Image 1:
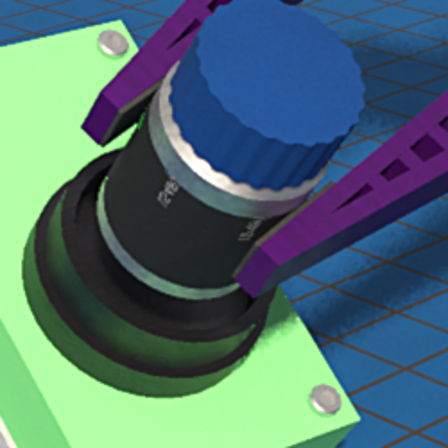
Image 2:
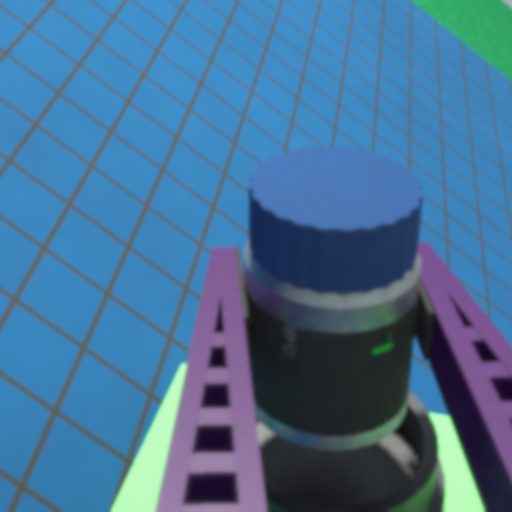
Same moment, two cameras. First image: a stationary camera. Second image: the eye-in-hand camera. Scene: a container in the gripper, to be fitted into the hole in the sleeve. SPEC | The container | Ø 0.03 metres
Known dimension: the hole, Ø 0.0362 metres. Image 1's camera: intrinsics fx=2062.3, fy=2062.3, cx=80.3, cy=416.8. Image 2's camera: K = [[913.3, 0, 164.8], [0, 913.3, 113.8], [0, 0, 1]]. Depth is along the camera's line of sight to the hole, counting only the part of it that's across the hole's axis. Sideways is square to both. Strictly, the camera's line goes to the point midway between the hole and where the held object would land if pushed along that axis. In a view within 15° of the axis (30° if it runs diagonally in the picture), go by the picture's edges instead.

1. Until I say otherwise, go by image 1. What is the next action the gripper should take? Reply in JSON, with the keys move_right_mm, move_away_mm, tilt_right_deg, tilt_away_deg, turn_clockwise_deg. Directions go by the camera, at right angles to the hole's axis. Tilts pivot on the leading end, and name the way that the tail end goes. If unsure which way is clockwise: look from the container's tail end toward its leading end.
{"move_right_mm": 0.5, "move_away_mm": 2.2, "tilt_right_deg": 0, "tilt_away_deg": 0, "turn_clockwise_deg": 0}
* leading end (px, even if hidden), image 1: [175, 231]
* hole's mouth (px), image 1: [171, 241]
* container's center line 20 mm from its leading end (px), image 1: [219, 164]
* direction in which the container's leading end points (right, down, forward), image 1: [-0.33, 0.47, 0.82]
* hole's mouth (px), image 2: [324, 428]
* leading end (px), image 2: [323, 398]
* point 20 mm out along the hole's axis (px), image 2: [329, 342]
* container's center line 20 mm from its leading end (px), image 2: [328, 310]
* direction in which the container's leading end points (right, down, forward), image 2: [0.03, 0.91, 0.42]
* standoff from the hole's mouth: 5 mm
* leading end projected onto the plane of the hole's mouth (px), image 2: [322, 420]
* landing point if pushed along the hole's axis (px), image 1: [164, 247]

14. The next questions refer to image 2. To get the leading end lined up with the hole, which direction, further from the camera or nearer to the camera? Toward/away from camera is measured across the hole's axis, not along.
nearer

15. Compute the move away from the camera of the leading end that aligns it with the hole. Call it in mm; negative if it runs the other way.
-2
